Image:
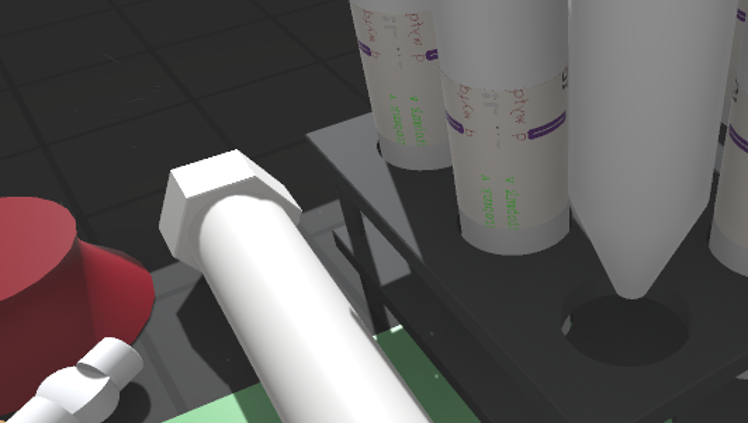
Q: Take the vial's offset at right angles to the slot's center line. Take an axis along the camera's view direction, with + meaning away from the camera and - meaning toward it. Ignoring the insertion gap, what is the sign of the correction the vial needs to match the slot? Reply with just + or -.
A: -
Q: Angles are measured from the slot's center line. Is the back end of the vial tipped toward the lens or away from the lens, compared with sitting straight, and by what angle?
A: Away from the lens, 4°
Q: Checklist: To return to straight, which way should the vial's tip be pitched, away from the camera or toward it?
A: The tip should be pitched 4° away from the camera.
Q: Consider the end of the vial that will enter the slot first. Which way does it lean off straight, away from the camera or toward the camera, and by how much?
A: Toward the camera, 4°
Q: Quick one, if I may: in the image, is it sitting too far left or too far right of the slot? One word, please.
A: right
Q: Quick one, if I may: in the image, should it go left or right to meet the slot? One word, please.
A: left
